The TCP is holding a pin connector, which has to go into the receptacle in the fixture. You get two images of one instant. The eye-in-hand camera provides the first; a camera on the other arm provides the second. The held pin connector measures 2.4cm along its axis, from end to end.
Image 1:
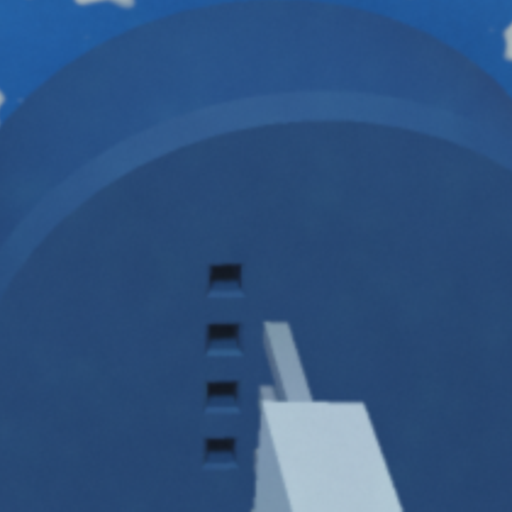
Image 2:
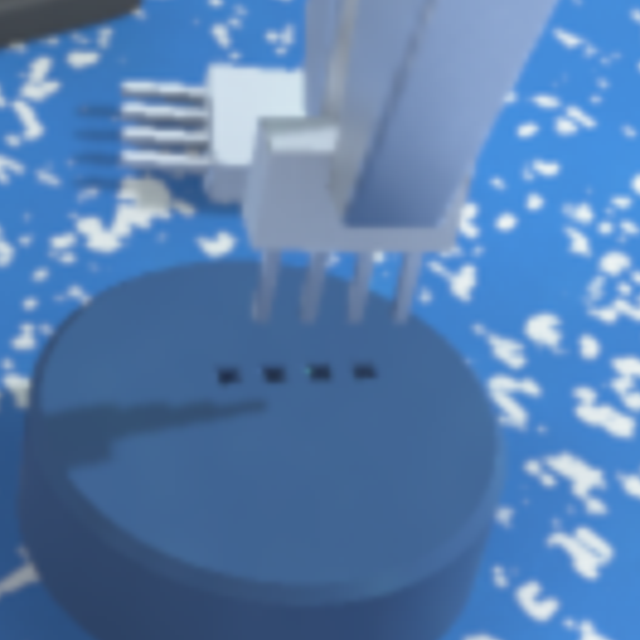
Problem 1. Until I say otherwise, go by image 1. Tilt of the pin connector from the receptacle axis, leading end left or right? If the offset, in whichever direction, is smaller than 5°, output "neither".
neither
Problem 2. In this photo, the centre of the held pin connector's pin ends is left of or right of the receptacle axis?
Right
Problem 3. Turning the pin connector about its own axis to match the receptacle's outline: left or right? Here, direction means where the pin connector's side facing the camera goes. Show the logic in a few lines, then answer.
Across its leading end, its midline runs from [257, 426] to [279, 427]
Matched to the receptacle, that would run from [257, 427] to [279, 427]
So it's rolled about 2° right
=> Left
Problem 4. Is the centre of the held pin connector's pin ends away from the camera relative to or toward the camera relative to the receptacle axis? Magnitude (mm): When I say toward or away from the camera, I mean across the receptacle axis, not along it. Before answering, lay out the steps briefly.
Image 1: leading end at [268, 427], receptacle at [223, 368]
Image 2: leading end at [329, 317], receptacle at [296, 372]
Let g be the gap along the axis, d the offset away from image 1's camera, and s the offset to the right in image 1
s ≈ 1.8 mm
In image 1 it looks 4.4 mm out along the axis: 0.62 g + 0.78 d - 0.01 s = 4.4
In image 2 it looks 6.4 mm out along the axis: 0.74 g - 0.39 d - 0.54 s = 6.4
Solving: g = 9.1 mm, d = -1.6 mm
=> Toward, 1.6 mm
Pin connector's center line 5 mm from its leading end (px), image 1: [281, 476]
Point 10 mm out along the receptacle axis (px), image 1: [251, 460]
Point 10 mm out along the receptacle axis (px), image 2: [309, 304]
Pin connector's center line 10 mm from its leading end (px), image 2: [345, 244]
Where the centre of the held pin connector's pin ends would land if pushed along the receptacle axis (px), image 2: [316, 380]
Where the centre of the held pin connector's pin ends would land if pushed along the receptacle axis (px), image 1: [241, 345]
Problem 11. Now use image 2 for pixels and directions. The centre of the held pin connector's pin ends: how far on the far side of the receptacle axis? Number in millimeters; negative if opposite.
-0.5
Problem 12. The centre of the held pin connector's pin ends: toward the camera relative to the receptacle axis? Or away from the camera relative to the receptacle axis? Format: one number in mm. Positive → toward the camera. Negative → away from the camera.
0.5
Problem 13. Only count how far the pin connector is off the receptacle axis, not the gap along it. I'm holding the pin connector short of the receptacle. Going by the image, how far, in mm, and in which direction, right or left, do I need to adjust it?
2.3 mm, left
